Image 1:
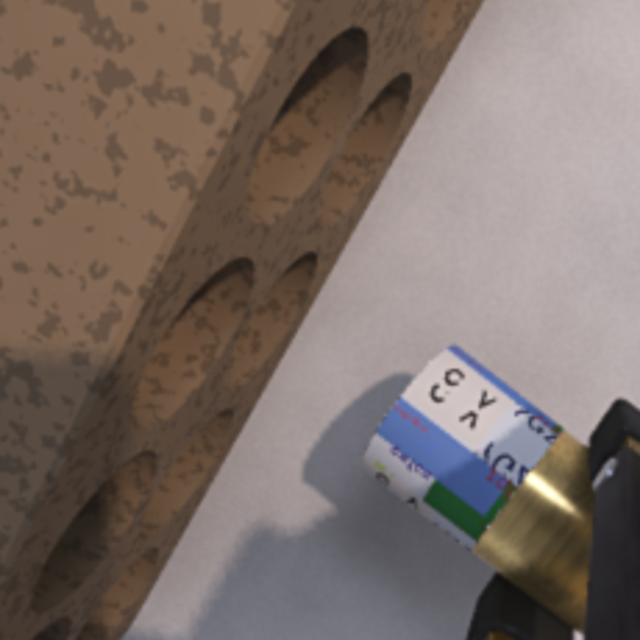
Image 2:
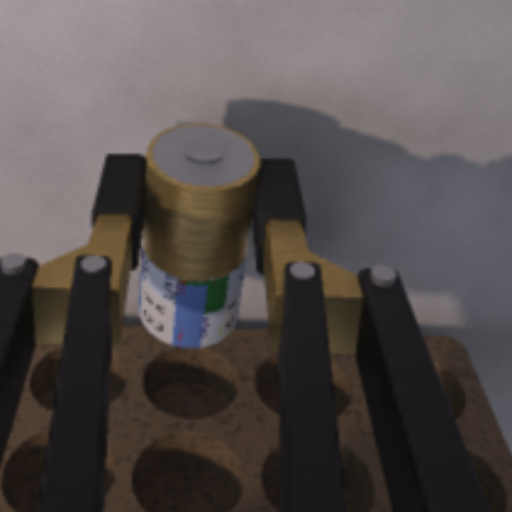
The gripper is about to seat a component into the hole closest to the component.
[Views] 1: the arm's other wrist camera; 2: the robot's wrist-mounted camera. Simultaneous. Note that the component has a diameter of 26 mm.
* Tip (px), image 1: (408, 406)
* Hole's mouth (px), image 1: (271, 322)
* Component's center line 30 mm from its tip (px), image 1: (550, 515)
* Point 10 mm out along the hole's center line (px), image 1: (325, 357)
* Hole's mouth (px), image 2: (190, 380)
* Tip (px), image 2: (188, 308)
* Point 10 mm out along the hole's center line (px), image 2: (191, 352)
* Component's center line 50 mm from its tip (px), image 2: (203, 153)
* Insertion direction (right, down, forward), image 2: [-0.03, 0.93, 0.37]
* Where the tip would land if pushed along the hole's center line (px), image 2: (186, 385)
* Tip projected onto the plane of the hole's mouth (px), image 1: (271, 317)
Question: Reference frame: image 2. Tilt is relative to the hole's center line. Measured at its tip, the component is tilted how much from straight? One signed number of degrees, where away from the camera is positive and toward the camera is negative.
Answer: +8°
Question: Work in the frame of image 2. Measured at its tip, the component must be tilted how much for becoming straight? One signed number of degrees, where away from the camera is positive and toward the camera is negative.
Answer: -8°
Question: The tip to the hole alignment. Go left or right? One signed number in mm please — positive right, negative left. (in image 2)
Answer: 1
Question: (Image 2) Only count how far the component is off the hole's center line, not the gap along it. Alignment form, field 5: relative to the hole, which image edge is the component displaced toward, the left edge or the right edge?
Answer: Left edge
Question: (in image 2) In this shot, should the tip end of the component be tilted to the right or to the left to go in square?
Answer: It should be tilted to the right.
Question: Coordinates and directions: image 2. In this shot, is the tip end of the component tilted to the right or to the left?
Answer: It's tilted to the left.
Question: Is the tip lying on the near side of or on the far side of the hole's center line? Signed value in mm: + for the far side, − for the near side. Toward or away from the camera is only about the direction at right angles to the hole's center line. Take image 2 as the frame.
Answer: -2
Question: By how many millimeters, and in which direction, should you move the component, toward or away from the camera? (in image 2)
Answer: 2 mm away from the camera
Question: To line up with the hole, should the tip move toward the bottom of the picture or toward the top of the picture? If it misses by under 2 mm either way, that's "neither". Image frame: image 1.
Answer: neither
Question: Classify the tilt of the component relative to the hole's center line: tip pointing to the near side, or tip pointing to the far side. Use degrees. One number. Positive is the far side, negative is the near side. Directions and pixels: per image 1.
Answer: 7
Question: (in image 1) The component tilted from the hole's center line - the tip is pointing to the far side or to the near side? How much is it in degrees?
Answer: Far side, 7°
